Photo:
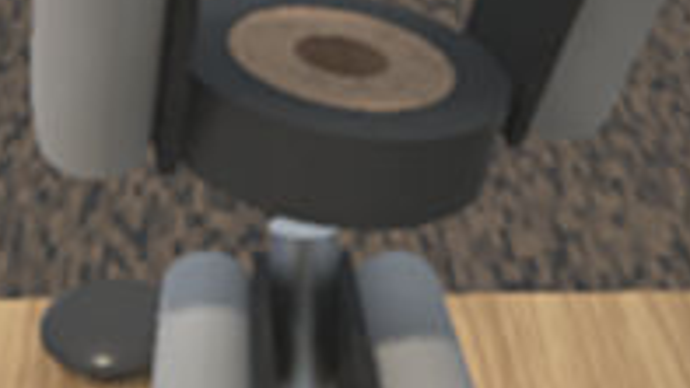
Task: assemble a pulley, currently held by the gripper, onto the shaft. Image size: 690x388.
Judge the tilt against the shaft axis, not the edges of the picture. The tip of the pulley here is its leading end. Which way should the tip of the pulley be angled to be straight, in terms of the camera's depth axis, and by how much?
Toward the camera, 14°

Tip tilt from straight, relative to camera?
14° away from the camera.

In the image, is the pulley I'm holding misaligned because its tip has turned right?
No

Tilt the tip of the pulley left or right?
Right

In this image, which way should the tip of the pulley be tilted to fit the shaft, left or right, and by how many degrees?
Right, 9 degrees

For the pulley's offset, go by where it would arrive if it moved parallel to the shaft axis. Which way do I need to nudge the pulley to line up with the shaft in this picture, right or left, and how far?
Left, 2.2 mm

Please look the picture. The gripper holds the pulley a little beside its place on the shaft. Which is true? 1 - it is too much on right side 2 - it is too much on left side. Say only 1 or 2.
1

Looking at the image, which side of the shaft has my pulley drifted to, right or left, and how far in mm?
Right, 2.2 mm

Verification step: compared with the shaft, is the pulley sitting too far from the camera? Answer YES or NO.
NO

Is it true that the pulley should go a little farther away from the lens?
Yes
